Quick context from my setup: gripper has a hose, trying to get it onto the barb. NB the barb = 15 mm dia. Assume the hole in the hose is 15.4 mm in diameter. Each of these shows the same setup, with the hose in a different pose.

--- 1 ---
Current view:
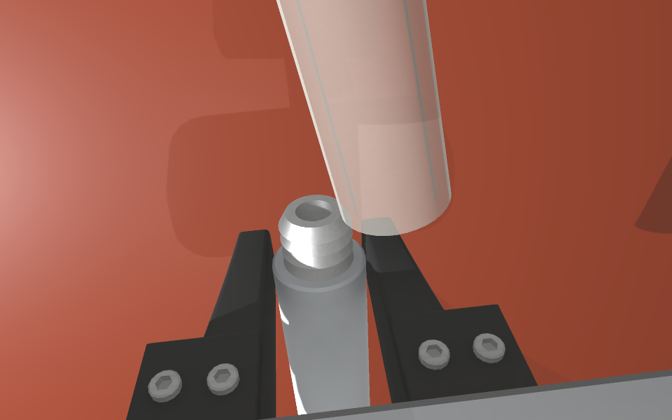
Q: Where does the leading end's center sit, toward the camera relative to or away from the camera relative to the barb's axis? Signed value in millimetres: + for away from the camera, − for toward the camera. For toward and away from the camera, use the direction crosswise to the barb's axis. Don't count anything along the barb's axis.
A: -4

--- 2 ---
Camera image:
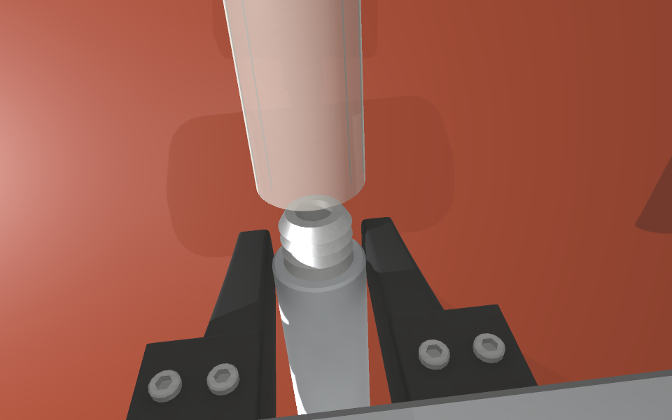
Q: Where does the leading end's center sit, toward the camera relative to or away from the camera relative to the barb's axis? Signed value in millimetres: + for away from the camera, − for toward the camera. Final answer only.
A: 0

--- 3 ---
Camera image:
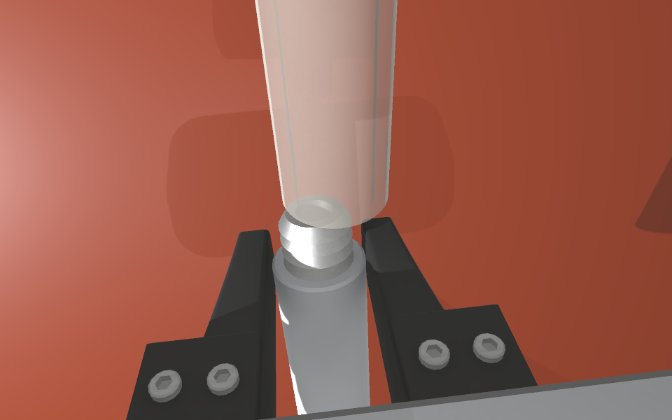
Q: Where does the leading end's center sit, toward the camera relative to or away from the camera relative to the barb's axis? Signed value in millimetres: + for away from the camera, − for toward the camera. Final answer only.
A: 1

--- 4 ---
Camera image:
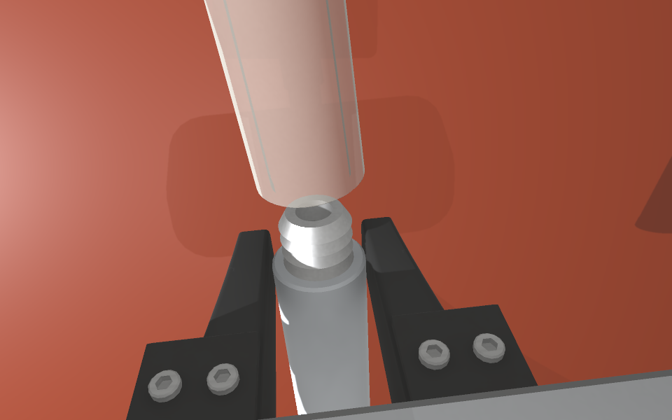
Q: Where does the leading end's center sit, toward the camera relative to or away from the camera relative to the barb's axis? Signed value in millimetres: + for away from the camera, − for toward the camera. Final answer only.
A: 0

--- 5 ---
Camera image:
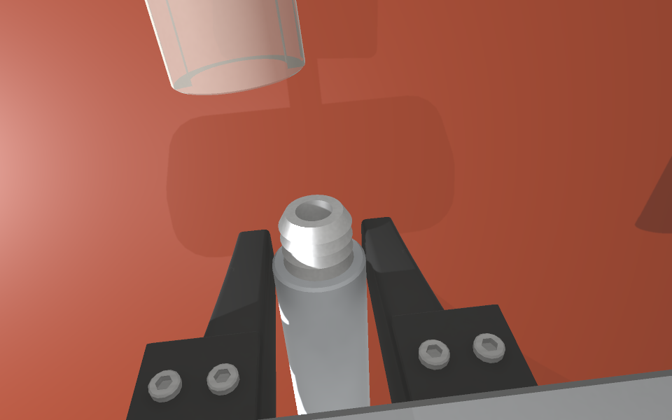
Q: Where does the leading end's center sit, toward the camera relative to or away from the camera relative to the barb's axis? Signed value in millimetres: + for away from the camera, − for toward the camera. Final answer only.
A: -4

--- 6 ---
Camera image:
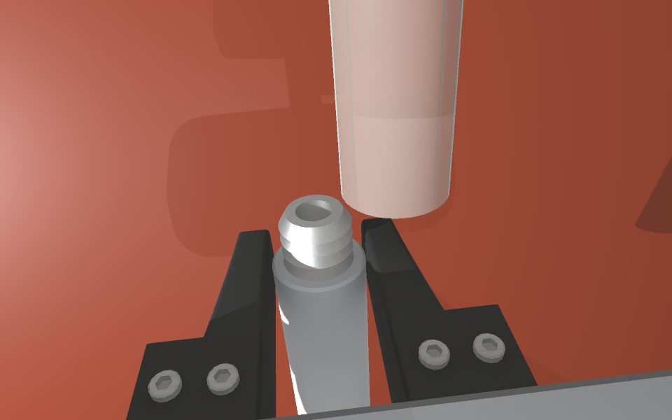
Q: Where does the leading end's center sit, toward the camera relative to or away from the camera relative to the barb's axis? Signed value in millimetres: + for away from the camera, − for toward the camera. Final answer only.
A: 0

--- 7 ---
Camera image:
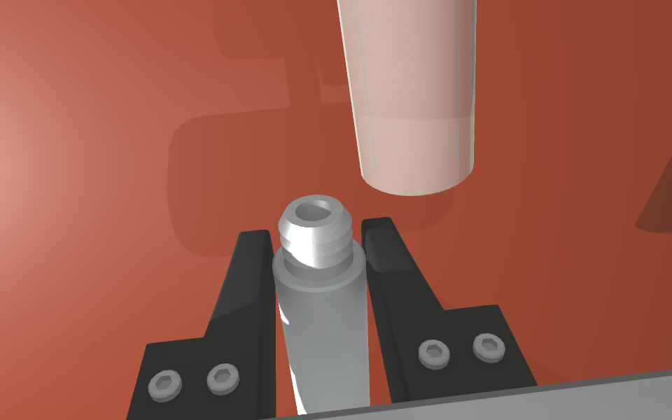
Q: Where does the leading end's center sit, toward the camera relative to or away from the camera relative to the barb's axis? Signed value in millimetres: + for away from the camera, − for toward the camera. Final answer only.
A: 1

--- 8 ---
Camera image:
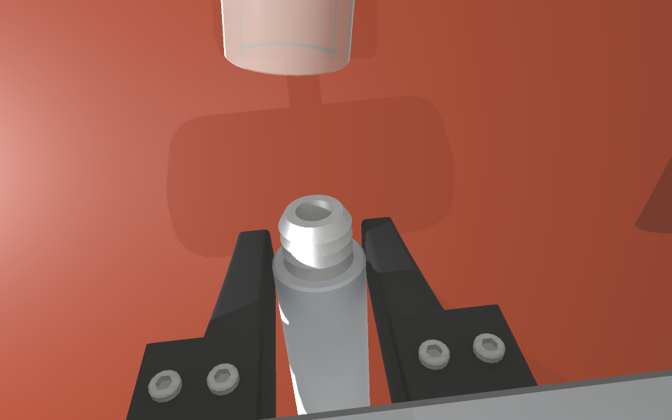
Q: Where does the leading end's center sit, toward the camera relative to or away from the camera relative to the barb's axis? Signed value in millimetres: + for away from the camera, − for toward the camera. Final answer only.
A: 2
